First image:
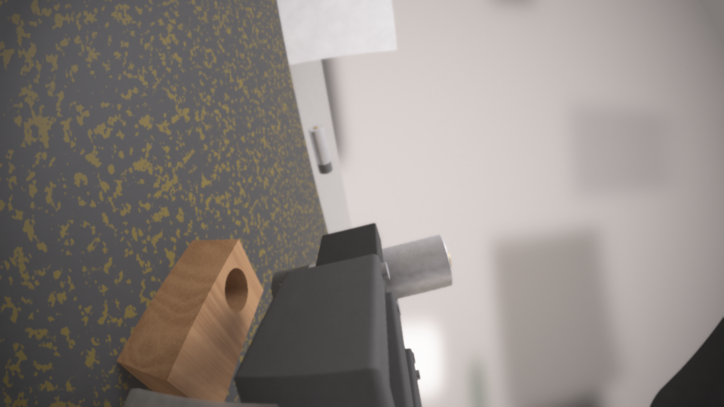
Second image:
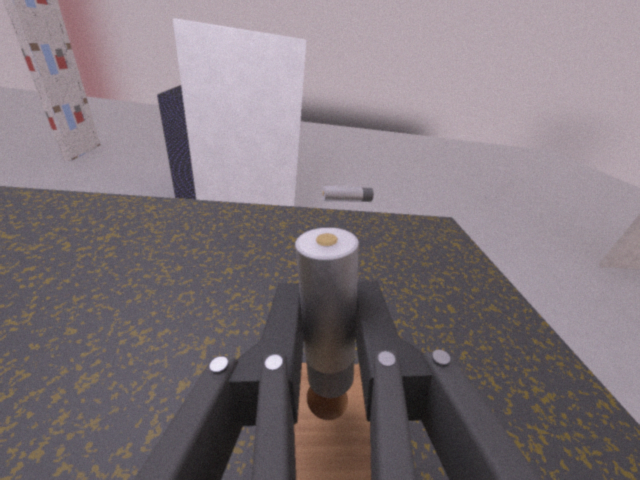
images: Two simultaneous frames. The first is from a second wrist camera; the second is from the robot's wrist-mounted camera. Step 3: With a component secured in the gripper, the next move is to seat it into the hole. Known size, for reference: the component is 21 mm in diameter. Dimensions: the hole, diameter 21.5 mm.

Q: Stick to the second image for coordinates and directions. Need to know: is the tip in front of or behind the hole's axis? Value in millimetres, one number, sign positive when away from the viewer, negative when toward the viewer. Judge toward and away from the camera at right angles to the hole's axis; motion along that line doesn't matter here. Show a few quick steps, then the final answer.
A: The second image: tip at x=330, y=375, hole at x=327, y=397
The first image: tip at x=282, y=294, hole at x=237, y=290
Let g be the gap along the axis, d the offset away from the second image's camera, and s the offset to the right in the second image
s ≈ -0.9 mm
In the second image it looks 8.8 mm out along the axis: 0.48 g + 0.88 d = 8.8
In the first image it looks 19.8 mm out along the axis: 0.85 g + 0.44 d + 0.29 s = 19.8
Solving: g = 25.7 mm, d = -4.0 mm
Final answer: -4.0
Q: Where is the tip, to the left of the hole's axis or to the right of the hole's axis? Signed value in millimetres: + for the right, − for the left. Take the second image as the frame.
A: -0.9
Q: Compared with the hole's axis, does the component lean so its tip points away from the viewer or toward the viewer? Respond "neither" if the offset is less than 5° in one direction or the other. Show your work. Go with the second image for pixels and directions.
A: Tip at x=330, y=375
50 mm back along its center line: x=328, y=288
If it were straight, that would be at x=349, y=296
The difference has a component of 3.7 px away from the viewer
At about 1.93 px/mm, that's 3.7 / 1.93 = 1.9 mm
Its back end leans asin(1.9 / 50) = 2° that way, so its tip points toward the viewer
Final answer: neither
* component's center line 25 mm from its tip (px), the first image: x=337, y=284
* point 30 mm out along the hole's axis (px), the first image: x=295, y=291
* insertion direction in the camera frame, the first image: [-0.99, 0.08, 0.11]
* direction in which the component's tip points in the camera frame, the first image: [-0.96, 0.25, 0.12]
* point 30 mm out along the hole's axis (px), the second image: x=335, y=363
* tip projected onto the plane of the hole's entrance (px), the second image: x=323, y=404
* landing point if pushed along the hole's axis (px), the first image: x=233, y=292
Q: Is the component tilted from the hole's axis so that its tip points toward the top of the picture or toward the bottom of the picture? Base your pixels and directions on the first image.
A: down
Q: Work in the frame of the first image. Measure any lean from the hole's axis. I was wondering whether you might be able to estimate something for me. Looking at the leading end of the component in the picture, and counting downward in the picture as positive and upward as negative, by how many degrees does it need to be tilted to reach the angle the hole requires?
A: -9°
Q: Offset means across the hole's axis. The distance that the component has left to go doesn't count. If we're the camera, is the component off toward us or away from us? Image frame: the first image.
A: toward us
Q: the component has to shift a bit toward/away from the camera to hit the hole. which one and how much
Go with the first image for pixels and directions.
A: away, 3.7 mm
